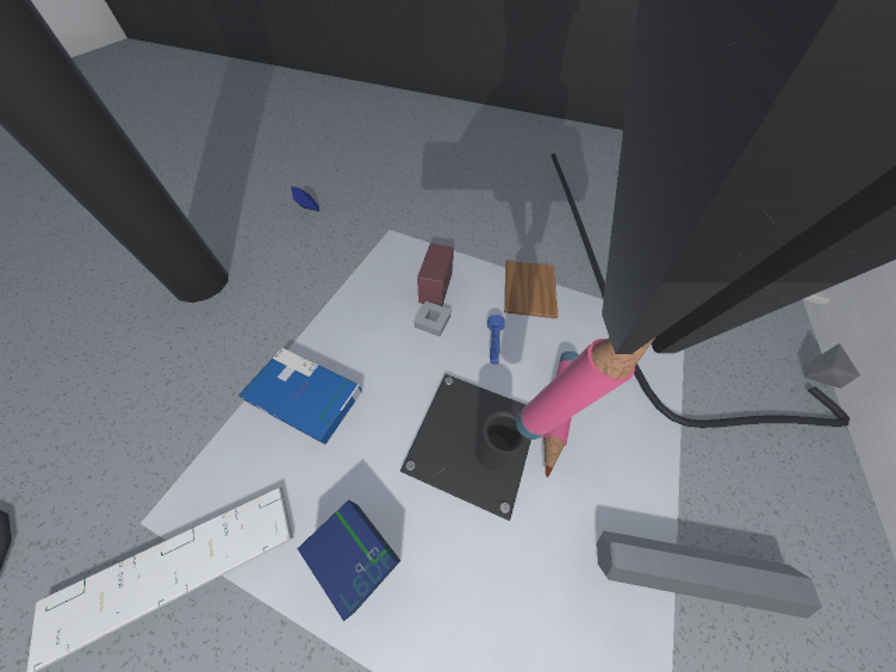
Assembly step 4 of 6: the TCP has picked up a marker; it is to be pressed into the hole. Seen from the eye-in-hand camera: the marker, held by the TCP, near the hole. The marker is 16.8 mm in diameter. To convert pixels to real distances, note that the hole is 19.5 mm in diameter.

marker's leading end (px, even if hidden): [530, 424]
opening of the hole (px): [505, 431]
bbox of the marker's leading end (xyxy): [516, 410, 543, 437]
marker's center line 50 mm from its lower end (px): [576, 387]
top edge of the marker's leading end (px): [528, 410]
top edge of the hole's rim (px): [503, 415]
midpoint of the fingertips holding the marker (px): [634, 335]
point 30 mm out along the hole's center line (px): [516, 413]
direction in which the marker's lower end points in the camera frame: [-0.16, 0.52, 0.84]
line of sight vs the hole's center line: 21°
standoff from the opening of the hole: 16.3 mm
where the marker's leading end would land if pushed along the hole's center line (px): [523, 433]

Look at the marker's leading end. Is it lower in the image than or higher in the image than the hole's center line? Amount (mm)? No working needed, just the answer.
lower, 0.8 mm

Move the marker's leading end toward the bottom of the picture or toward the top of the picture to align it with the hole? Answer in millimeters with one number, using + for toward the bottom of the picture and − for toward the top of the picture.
-0.8

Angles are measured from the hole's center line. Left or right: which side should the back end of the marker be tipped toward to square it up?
Left

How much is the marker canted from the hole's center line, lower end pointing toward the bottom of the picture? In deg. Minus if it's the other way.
-1
